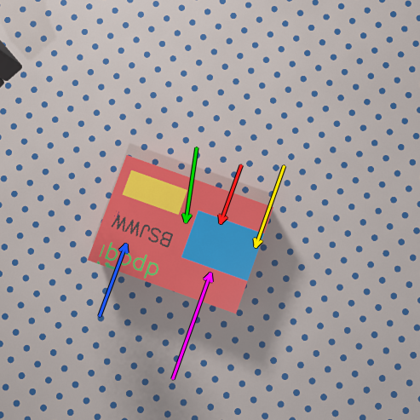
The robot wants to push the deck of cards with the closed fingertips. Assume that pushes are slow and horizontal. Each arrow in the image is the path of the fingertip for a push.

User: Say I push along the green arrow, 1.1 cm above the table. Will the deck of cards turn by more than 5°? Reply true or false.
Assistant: false
